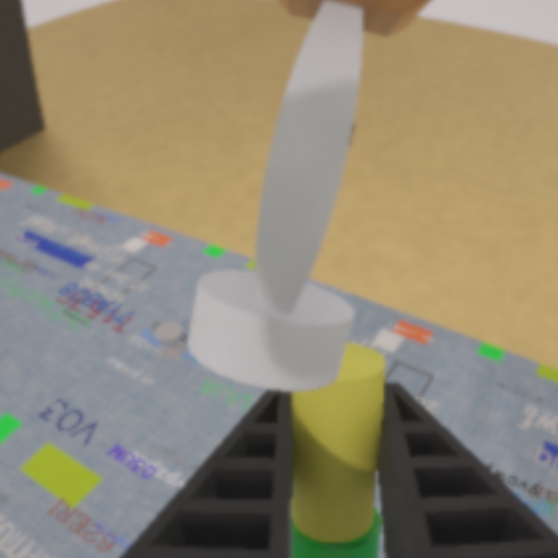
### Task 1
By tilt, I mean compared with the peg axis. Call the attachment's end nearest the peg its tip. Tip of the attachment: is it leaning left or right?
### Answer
Left.
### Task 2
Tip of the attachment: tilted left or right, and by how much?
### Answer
Left by 12.2°
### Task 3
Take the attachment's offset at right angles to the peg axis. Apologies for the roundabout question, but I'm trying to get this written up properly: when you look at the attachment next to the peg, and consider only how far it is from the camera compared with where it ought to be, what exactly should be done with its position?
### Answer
Move it farther from the camera
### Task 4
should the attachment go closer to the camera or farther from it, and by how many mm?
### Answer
farther from the camera, 16 mm
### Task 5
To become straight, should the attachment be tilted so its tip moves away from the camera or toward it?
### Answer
It should be tilted so its tip moves away from the camera.
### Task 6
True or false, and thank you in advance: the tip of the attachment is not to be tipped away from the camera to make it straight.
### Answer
False
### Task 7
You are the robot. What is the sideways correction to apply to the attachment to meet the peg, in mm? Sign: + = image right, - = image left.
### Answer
+10 mm
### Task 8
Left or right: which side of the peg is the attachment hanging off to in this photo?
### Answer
left
